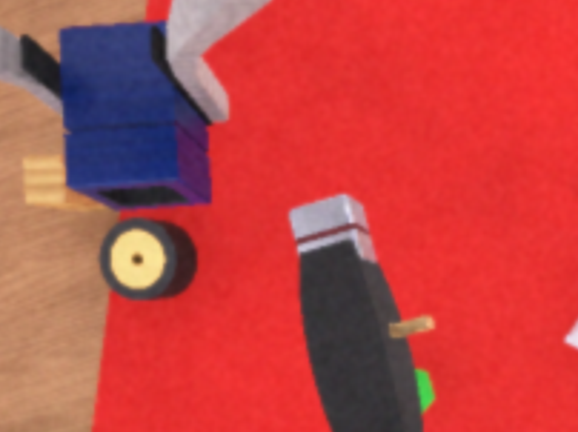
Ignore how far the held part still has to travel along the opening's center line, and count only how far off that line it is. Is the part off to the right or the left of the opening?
It's off to the right.

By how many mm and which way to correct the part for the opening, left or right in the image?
26.6 mm left

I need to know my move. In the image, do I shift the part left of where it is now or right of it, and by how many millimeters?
Left of it, 26.6 mm

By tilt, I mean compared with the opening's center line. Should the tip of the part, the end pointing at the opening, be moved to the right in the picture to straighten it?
Yes
